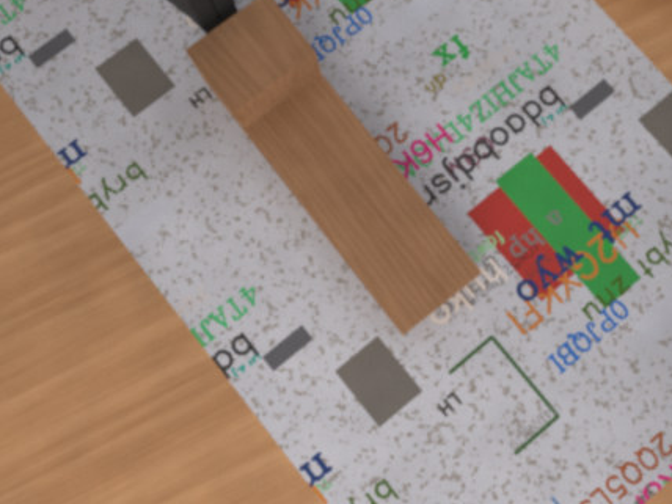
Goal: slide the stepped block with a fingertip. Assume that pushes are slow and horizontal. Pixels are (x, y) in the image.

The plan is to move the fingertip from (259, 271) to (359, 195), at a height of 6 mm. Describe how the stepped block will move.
It slides, and turns counterclockwise by about 25° (seen from above).

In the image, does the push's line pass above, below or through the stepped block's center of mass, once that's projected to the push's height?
Below it

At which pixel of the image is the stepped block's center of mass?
(312, 138)

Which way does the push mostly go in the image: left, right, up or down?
right
